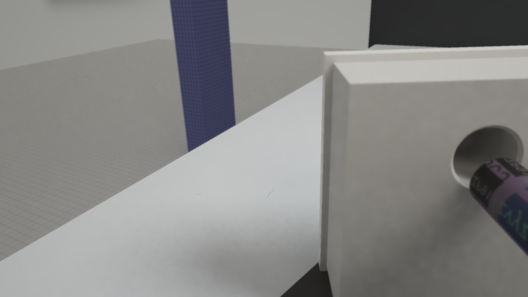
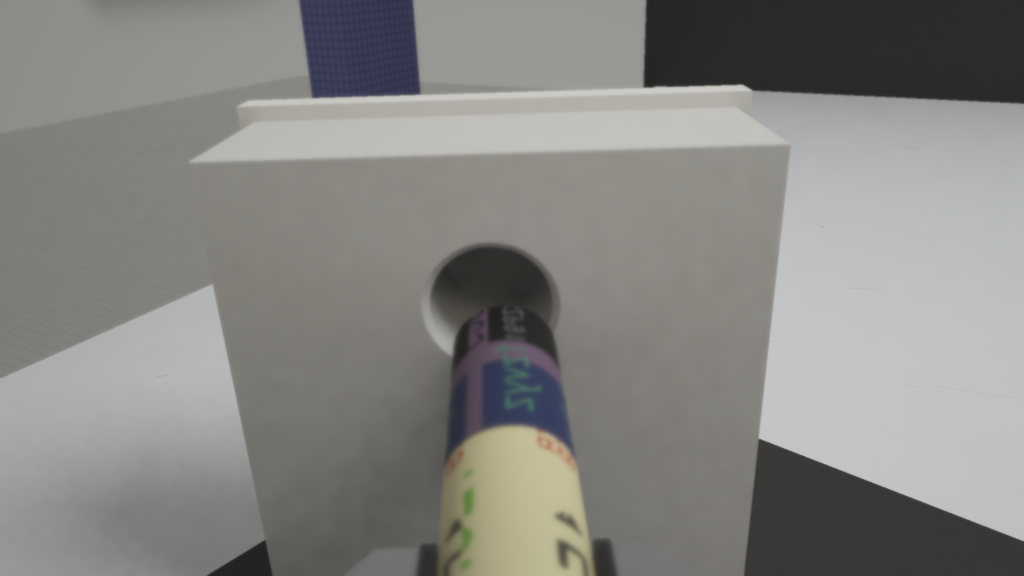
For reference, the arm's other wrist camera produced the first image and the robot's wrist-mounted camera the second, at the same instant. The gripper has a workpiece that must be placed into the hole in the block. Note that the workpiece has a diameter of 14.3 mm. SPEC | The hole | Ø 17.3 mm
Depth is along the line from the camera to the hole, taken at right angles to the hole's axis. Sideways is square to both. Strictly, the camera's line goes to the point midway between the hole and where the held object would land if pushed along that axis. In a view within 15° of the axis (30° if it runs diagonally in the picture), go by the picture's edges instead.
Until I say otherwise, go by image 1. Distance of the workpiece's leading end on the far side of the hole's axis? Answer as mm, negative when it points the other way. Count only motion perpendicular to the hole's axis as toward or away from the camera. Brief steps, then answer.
Image 1: tip at [495, 180], hole at [487, 158]
Image 2: tip at [504, 349], hole at [491, 307]
Let g be the gap along the axis, d the offset away from image 1's camera, and s the offset downward in image 1
s ≈ 2.9 mm
In image 1 it looks 5.3 mm out along the axis: 0.62 g + 0.79 d - 0.02 s = 5.3
In image 2 it looks 2.4 mm across the axis (right is positive): 0.84 d - 0.54 s = 2.4
Solving: g = 2.6 mm, d = 4.7 mm
So: 4.7
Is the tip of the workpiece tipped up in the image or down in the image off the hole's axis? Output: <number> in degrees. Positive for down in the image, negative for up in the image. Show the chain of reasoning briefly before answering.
Tip at [495, 180]
10 mm back along its center line: [518, 201]
If it were straight, that would be at [517, 199]
The difference has a component of 0.6 px down in the image
At about 4.32 px/mm, that's 0.6 / 4.32 = 0.1 mm
Its rear end leans asin(0.1 / 10) = 1° that way, so its tip points up in the image
So: -1
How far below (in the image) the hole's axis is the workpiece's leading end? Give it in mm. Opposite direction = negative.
2.9
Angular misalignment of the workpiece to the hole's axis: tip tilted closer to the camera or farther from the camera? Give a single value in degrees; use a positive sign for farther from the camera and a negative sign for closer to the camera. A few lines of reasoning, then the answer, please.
If it were straight, the workpiece would be seen about 40° from end-on
It's seen about 44° from end-on
Its rear end leans 44 - 40 = 4° farther from the camera, so its tip points closer to the camera
So: -4
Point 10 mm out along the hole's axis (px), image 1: [508, 175]
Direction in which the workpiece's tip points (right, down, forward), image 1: [-0.05, -0.43, 0.90]
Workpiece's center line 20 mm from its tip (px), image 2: [509, 440]
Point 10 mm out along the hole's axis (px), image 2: [488, 341]
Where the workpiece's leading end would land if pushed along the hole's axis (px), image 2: [505, 340]
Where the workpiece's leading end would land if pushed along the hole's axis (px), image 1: [489, 175]
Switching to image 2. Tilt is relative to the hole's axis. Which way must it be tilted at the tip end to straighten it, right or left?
right
